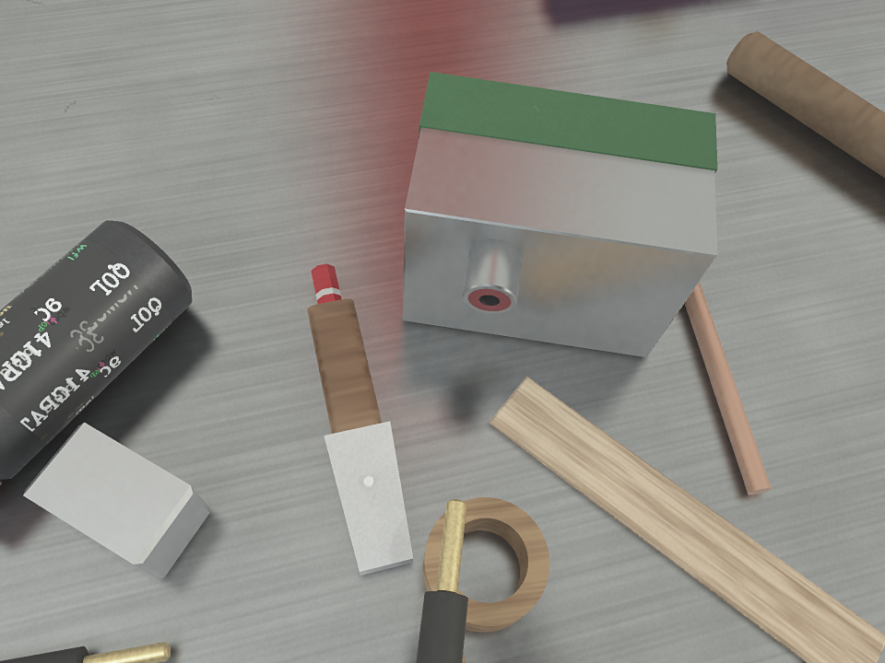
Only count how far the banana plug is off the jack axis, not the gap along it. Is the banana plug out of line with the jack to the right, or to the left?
left

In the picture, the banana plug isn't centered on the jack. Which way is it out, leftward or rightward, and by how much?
Leftward, 1 mm

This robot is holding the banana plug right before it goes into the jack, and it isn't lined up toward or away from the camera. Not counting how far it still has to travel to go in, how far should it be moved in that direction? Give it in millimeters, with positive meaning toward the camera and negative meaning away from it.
+1 mm
